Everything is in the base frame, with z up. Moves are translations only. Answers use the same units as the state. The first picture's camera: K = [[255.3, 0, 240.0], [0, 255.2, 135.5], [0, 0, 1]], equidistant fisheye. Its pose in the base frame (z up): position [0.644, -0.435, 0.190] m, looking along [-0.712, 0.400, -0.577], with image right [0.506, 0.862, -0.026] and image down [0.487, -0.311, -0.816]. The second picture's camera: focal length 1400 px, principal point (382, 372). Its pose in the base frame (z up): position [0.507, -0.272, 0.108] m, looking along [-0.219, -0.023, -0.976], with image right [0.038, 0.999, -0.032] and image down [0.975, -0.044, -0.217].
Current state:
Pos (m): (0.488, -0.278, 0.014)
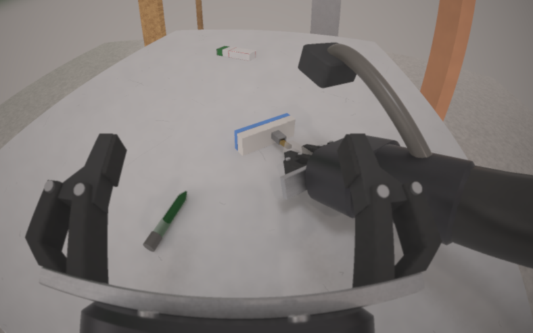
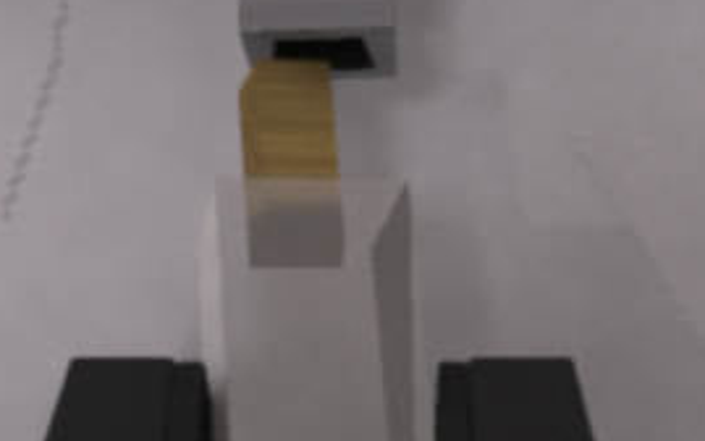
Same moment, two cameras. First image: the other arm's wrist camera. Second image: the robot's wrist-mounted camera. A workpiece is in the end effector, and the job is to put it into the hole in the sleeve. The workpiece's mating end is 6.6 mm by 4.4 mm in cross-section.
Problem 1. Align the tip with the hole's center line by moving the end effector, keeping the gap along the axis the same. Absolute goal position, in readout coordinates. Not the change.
(0.488, -0.276, 0.014)

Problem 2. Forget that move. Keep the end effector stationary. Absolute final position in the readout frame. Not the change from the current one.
(0.488, -0.278, 0.014)
